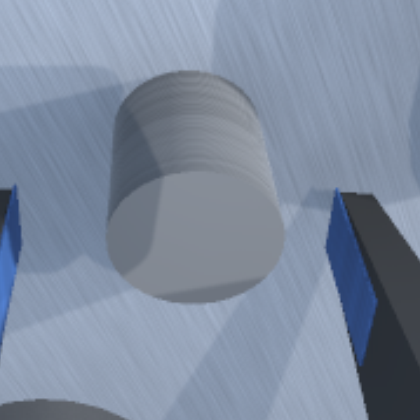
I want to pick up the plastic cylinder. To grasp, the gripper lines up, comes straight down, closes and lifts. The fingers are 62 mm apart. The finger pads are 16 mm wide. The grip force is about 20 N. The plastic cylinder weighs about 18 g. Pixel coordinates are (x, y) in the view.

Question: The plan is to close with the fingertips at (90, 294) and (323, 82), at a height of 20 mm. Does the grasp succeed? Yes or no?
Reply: Yes
